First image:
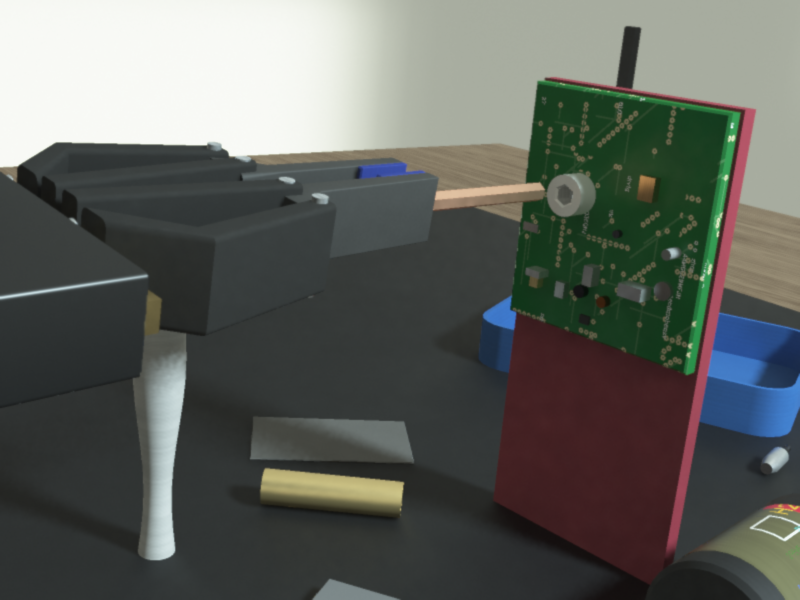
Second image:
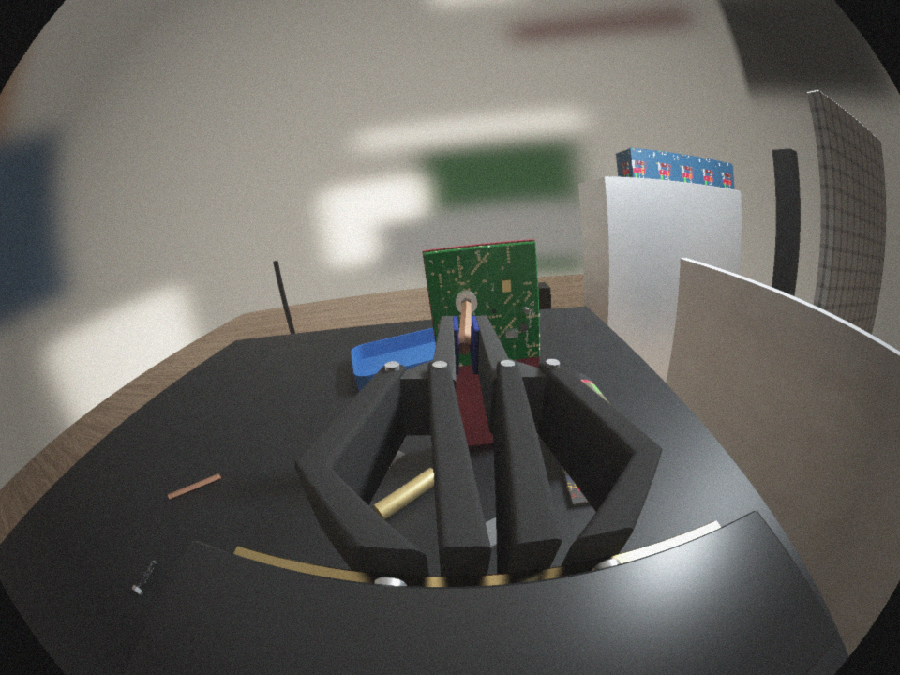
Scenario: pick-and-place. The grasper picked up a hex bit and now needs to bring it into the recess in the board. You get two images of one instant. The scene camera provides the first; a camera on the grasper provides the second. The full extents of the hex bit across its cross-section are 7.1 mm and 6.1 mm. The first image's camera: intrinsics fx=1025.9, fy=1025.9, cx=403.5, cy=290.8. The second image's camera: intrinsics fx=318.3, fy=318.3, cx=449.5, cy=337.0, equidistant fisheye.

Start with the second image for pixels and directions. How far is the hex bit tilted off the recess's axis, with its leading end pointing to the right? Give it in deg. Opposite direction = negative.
4
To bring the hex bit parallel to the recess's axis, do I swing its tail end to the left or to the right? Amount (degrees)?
Right, 4°
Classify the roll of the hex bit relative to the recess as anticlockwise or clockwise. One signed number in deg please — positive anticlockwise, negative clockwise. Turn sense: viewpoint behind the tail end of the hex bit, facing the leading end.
-6
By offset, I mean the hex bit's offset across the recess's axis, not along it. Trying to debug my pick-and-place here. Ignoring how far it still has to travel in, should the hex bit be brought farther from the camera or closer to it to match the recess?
Farther
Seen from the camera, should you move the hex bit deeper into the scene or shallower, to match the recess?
Deeper
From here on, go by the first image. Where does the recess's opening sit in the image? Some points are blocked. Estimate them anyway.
[563, 195]
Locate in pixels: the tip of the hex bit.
[538, 191]
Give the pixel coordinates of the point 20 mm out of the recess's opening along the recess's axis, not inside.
[530, 200]
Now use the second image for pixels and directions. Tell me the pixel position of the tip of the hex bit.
[466, 305]
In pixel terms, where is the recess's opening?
[466, 303]
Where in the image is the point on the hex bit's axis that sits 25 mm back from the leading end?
[466, 316]
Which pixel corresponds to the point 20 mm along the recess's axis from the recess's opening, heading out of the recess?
[468, 311]
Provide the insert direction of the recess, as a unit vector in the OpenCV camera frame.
[-0.01, -0.36, 0.93]
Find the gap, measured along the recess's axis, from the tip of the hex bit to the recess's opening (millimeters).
15 mm
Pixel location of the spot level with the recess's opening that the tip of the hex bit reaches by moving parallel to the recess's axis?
[465, 300]
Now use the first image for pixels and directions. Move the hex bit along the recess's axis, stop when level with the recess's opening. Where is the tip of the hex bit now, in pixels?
[563, 188]
